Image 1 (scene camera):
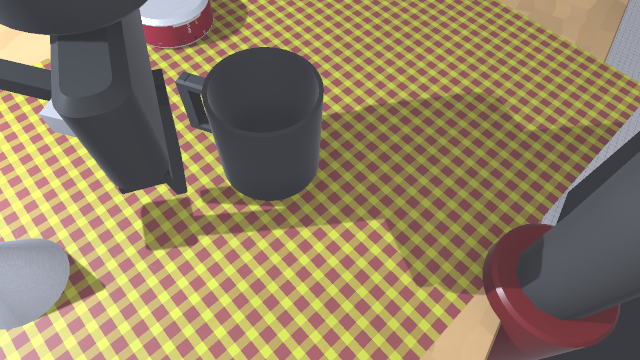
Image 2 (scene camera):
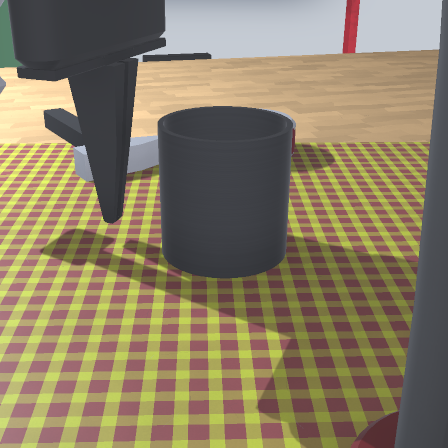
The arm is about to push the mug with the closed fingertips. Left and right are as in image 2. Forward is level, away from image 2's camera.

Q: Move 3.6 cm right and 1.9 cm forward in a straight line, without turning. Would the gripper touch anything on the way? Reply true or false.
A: true
